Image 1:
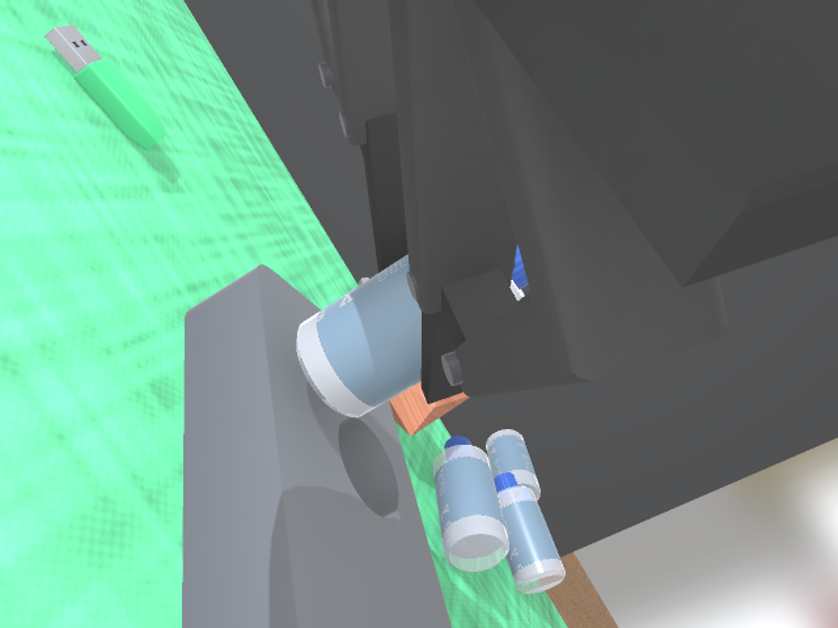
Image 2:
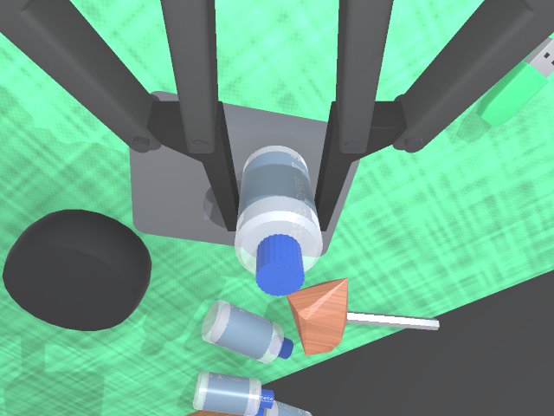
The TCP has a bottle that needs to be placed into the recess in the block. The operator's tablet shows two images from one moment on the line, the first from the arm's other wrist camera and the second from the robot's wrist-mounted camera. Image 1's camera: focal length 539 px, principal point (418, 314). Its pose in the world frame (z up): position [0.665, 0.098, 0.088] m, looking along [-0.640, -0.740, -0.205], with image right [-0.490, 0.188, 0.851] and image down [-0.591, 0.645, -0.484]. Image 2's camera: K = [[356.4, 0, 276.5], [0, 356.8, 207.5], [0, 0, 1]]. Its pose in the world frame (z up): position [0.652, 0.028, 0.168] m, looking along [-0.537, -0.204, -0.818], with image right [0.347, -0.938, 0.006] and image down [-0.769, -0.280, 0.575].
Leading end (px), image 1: (327, 371)
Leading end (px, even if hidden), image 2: (275, 173)
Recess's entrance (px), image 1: (369, 465)
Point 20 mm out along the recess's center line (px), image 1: (432, 433)
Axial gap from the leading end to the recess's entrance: 6.6 mm
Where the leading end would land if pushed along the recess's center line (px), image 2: (275, 166)
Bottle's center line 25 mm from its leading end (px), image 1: (408, 322)
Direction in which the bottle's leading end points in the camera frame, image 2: [-0.03, -0.55, 0.83]
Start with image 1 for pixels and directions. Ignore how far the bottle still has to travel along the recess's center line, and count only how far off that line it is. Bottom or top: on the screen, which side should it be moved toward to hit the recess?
bottom
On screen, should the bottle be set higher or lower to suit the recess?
lower
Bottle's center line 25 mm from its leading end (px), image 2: (276, 204)
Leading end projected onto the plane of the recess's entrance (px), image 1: (306, 383)
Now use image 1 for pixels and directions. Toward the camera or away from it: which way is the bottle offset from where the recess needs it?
Toward
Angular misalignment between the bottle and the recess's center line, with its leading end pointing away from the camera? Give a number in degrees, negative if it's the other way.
+1
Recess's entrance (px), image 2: (233, 205)
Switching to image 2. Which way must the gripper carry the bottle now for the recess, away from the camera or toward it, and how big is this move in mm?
Away from the camera, 23.8 mm.
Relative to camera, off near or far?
Near
